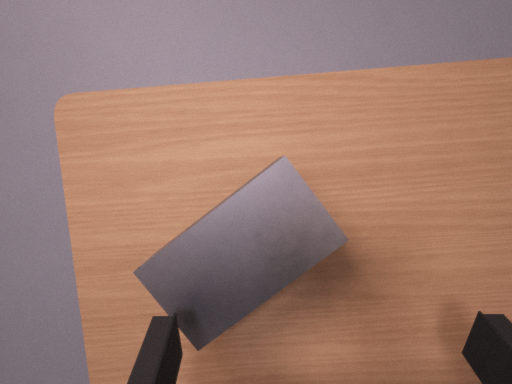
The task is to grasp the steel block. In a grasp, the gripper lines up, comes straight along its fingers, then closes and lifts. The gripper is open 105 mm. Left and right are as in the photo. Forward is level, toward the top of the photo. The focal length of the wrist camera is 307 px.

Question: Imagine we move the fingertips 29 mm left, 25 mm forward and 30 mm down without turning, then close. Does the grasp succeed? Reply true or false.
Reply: true

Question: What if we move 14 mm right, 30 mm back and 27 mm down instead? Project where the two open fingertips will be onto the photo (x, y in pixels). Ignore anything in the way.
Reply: (226, 364) and (455, 363)

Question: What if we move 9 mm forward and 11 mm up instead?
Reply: (170, 324) and (494, 323)

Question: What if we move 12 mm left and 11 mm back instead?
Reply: (148, 361) and (435, 360)

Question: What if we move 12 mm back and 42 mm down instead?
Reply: (201, 310) and (410, 309)

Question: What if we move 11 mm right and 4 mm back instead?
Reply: (208, 344) and (497, 342)

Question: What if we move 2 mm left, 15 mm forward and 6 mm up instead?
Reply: (167, 300) and (476, 298)
